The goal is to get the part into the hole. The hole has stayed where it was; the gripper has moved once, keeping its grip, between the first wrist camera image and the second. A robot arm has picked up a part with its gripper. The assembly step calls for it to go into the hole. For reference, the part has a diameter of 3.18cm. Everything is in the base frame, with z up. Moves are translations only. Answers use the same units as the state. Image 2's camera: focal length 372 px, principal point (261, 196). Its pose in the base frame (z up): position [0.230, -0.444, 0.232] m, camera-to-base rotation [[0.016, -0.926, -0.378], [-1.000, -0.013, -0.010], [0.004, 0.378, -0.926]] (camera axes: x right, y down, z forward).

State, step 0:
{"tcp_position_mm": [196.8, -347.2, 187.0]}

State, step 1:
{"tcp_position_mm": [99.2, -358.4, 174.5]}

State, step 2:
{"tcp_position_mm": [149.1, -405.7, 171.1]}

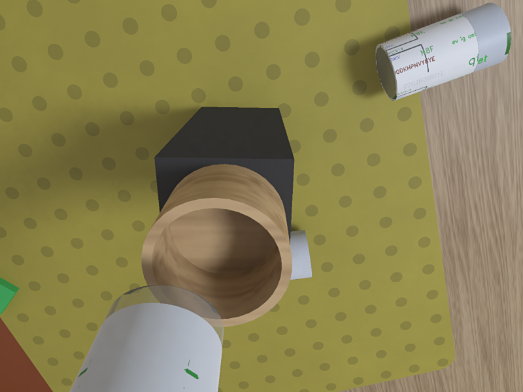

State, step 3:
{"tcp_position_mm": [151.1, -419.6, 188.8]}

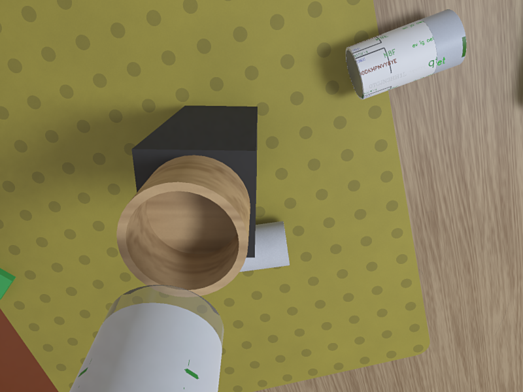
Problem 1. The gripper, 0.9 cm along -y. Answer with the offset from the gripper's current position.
[0.0, -9.0, 0.0]
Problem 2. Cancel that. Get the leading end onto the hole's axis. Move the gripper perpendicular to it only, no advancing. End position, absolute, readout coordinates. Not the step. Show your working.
Now at [151.1, -419.6, 188.8]
Move by [8.2, 1.0, 0.0]
x: 151.1 + 8.2 = 159.3
y: -419.6 + 1.0 = -418.6
z: 188.8 + 0.0 = 188.8
Answer: [159.3, -418.6, 188.8]
